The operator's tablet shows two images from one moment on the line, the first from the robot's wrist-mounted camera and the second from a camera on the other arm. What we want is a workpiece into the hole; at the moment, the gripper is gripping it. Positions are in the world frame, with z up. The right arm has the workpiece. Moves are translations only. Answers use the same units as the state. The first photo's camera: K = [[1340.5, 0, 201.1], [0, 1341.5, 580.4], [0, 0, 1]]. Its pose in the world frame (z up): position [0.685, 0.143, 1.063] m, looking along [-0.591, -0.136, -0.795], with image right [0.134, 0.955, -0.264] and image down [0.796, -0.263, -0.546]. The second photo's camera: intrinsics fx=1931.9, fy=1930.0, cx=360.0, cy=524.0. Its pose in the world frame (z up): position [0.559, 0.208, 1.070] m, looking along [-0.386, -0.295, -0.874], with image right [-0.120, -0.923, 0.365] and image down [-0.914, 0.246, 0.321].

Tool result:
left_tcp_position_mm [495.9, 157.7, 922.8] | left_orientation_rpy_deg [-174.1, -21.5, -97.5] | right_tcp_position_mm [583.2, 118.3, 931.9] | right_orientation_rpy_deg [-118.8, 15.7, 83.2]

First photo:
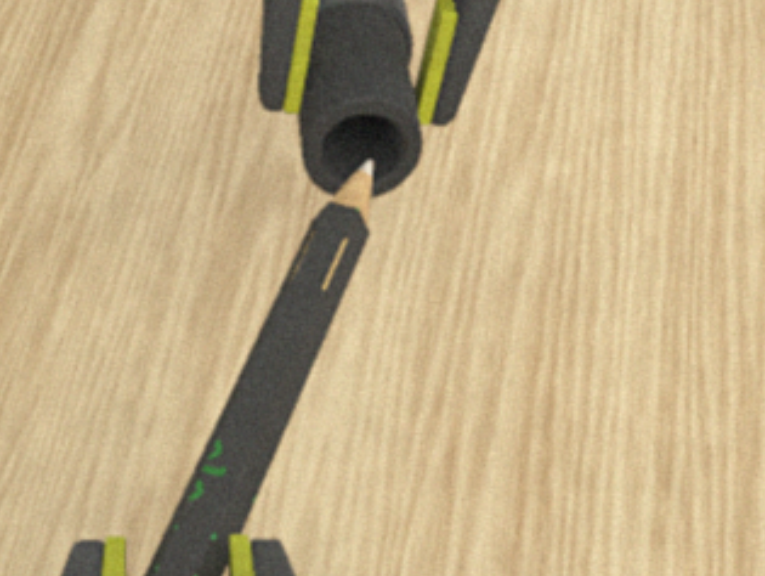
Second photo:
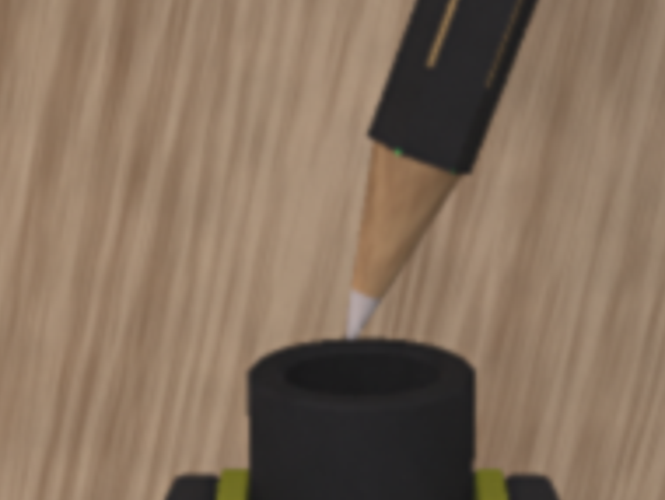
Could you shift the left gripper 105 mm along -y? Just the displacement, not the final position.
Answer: [0.0, -105.0, 0.0]
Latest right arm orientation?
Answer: [-118.8, 15.7, 83.2]
